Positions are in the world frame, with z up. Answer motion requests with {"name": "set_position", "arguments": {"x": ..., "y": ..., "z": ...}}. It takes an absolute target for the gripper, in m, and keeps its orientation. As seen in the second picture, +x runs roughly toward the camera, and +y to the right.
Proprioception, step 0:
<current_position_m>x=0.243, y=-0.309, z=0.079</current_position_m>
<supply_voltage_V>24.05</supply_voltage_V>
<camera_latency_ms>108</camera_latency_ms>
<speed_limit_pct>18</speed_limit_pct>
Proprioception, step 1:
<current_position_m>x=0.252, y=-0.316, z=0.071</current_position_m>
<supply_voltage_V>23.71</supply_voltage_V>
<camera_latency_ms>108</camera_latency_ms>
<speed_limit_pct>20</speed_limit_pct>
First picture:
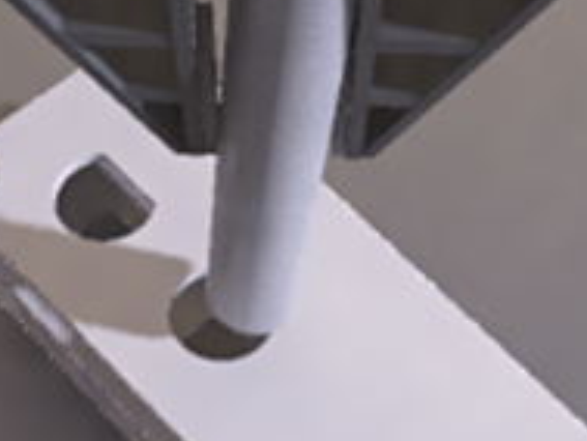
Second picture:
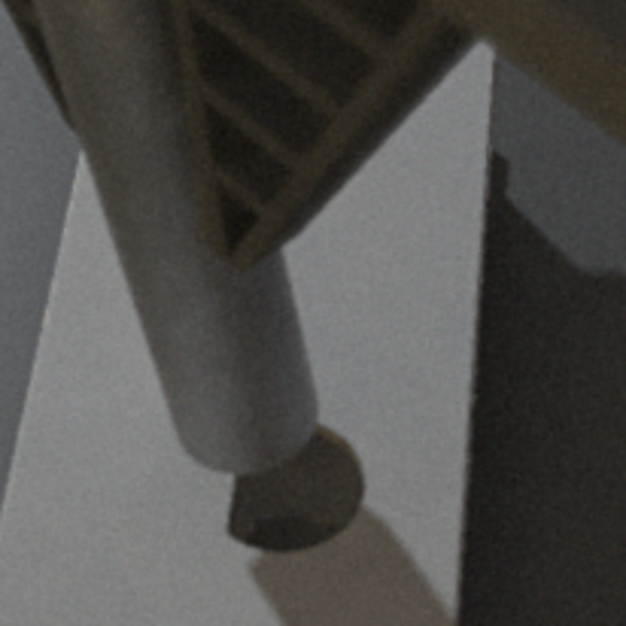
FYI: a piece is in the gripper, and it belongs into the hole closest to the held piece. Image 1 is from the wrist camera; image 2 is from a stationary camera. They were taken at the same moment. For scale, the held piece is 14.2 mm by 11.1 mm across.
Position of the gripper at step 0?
x=0.243, y=-0.309, z=0.079
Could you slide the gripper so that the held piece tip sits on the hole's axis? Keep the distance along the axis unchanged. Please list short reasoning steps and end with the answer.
Now at x=0.252, y=-0.316, z=0.071
Move by x=0.004, y=0.003, z=0.000
x: 0.252 + 0.004 = 0.256
y: -0.316 + 0.003 = -0.313
z: 0.071 + 0.000 = 0.071
=> {"name": "set_position", "arguments": {"x": 0.256, "y": -0.313, "z": 0.071}}
